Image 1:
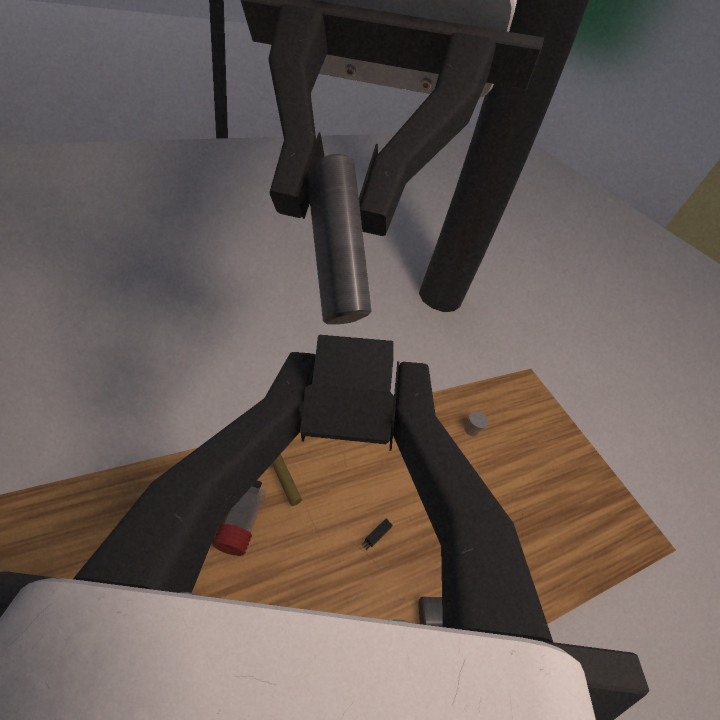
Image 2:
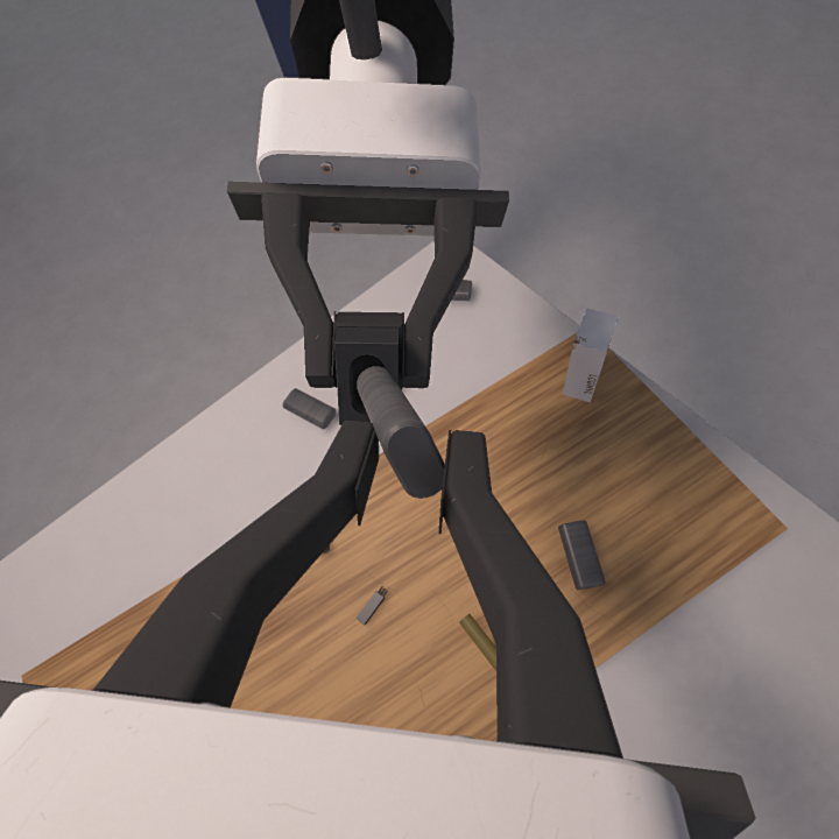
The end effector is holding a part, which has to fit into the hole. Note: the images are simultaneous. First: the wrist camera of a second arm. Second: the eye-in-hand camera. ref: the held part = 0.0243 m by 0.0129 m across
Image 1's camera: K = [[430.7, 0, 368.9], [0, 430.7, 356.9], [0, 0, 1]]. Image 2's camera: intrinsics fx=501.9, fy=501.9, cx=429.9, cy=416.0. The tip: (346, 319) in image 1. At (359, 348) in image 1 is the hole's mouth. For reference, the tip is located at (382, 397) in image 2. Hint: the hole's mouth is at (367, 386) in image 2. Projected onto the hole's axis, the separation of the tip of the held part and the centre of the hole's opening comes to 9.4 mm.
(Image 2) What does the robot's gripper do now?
Tilt the part's back end 11 degrees left and 9 degrees away from the camera, pivoting on its tip. Roll it 24 degrees clockwise, as seen from its back end. Move the part 5.4 mm left and 0.9 mm away from the camera. Then push it straight in.
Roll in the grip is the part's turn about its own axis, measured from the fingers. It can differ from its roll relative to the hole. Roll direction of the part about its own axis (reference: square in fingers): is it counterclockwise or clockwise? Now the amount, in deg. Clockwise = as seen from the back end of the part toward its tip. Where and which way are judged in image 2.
Counterclockwise, 27 degrees
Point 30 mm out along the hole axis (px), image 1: (368, 263)
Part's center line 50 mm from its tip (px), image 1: (330, 175)
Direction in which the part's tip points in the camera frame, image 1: [0.11, 0.99, -0.04]
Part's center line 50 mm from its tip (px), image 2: (416, 460)
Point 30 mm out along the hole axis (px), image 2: (363, 428)
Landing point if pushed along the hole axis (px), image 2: (382, 385)
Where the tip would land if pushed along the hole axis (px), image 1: (343, 346)
